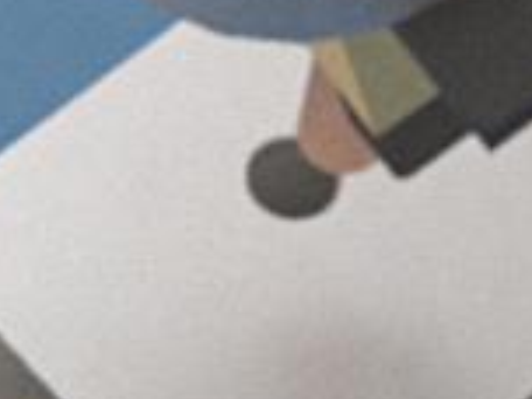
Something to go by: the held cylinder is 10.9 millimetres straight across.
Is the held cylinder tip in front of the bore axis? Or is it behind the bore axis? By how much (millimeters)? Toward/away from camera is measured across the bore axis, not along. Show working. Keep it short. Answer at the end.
Tip at [342, 134], bore at [293, 177]
Gap along the axis ≈ 25.1 mm
Pushed straight in, it lands at [325, 235]
Its miss has a component of 51.7 px toward the viewer
Scale that way ≈ 7.33 px/mm
Offset = 51.7 / 7.33 = 7.1 mm
Final answer: In front, 7.1 mm

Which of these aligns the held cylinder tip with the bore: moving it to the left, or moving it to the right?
Left

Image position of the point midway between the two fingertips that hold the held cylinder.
[384, 18]

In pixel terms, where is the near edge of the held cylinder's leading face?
[336, 169]

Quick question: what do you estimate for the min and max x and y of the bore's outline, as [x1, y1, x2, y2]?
[247, 137, 339, 218]

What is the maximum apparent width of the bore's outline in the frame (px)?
92 px

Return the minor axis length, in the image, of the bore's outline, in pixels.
80 px

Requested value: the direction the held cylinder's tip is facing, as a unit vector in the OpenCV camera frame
[-0.11, 0.33, 0.94]
